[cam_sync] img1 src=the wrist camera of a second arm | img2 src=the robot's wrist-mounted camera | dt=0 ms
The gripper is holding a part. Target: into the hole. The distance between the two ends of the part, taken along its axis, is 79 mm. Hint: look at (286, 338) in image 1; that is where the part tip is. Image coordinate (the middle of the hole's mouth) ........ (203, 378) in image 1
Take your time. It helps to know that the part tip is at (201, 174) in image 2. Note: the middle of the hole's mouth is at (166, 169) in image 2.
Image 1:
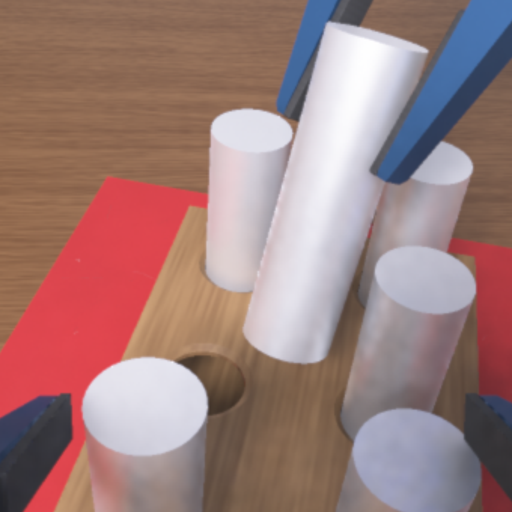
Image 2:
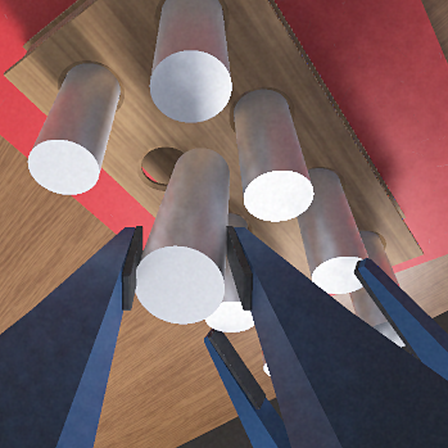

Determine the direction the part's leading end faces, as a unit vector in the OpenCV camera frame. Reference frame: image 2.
[0.12, -0.34, 0.93]
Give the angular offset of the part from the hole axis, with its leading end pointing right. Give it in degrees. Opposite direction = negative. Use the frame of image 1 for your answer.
-9
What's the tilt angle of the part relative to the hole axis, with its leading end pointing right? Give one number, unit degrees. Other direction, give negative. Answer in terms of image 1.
-9
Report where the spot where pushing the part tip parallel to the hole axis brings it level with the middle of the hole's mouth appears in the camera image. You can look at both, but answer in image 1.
(278, 388)
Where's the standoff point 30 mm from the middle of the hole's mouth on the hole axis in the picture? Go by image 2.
(162, 214)
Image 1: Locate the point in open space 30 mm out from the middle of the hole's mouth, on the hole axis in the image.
(206, 302)
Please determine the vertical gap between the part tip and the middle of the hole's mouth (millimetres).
20.5 mm
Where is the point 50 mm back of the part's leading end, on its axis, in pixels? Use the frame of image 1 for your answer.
(340, 159)
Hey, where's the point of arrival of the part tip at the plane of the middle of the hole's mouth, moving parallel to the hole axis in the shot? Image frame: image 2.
(201, 145)
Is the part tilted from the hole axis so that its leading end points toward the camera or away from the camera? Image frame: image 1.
toward
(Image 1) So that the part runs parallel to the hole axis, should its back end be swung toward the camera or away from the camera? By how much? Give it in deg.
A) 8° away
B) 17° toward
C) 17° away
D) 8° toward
B
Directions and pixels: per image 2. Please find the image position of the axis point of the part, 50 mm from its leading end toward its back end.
(189, 232)
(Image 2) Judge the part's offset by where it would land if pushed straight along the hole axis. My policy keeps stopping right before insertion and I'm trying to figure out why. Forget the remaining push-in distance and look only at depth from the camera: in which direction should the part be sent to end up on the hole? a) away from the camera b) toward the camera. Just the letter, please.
a
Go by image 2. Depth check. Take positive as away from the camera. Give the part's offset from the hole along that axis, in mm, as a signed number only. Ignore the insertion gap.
-14.5
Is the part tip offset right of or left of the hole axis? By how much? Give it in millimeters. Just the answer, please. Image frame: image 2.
right, 15.7 mm
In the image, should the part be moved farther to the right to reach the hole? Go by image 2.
No
